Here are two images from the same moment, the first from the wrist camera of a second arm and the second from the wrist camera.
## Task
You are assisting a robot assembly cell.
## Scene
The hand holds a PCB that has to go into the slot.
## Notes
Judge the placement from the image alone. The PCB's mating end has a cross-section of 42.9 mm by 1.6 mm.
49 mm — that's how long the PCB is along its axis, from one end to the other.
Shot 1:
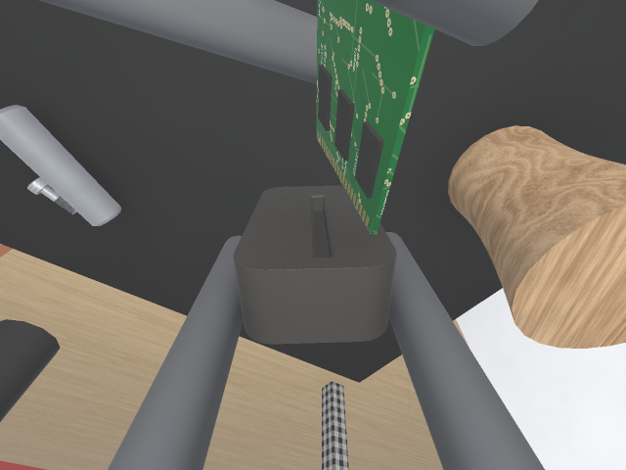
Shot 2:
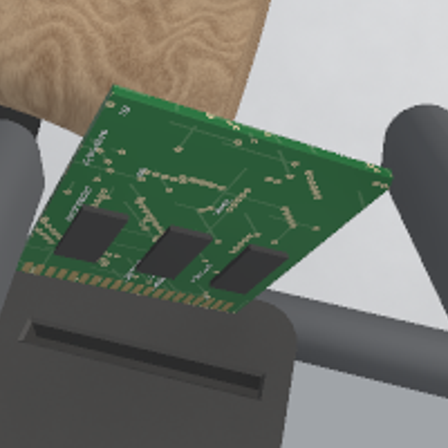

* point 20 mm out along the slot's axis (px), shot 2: (130, 296)
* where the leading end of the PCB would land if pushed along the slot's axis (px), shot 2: (135, 321)
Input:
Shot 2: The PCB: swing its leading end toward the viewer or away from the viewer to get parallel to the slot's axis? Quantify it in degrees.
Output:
12 deg toward
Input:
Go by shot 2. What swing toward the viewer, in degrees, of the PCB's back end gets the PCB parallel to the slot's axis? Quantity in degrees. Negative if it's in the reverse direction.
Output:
-12
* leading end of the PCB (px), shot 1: (342, 179)
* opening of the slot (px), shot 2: (138, 356)
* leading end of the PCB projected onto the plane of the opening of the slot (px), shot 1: (341, 214)
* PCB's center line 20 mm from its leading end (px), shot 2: (176, 238)
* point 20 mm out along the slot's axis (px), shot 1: (319, 149)
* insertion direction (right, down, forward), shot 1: [0.02, 0.90, 0.43]
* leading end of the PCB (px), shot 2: (130, 289)
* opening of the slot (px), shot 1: (320, 218)
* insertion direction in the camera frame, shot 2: [0.01, 0.74, 0.67]
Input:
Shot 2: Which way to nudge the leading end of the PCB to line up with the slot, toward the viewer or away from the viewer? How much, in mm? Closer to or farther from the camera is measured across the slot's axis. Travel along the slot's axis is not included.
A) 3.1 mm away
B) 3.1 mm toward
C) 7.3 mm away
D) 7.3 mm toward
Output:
D
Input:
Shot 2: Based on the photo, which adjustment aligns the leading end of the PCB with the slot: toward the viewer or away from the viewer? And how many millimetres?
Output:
7.3 mm toward
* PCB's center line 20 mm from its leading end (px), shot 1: (348, 114)
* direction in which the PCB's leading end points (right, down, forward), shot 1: [0.00, 0.61, 0.79]
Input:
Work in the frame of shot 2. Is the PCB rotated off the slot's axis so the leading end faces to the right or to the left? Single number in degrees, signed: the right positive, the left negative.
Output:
-24
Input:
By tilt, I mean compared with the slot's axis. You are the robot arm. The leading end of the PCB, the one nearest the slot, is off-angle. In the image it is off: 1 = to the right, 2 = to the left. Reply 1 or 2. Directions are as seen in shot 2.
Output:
2
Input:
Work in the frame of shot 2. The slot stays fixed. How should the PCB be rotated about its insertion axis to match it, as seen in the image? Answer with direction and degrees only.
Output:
clockwise 17 degrees
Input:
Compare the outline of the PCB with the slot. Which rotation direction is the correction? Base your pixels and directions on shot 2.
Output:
Clockwise
